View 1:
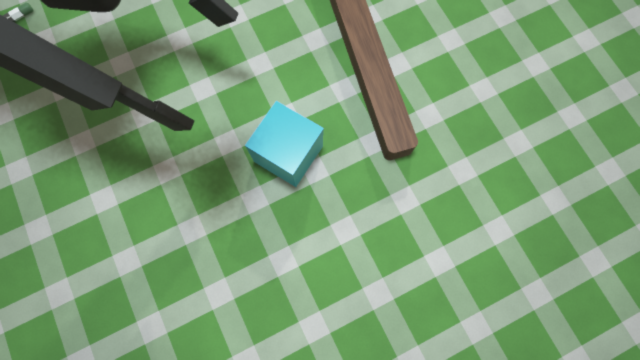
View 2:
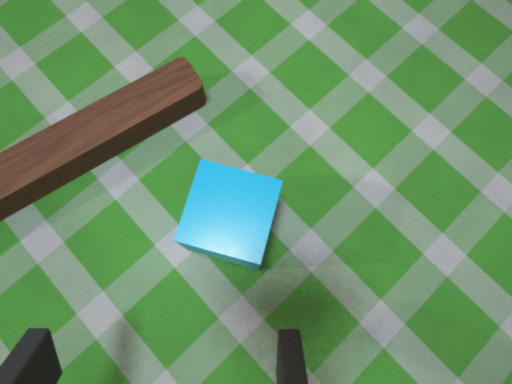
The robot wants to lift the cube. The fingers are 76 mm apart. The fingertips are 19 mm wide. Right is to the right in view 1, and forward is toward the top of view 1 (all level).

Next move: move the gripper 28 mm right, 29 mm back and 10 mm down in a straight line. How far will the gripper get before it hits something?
All the way
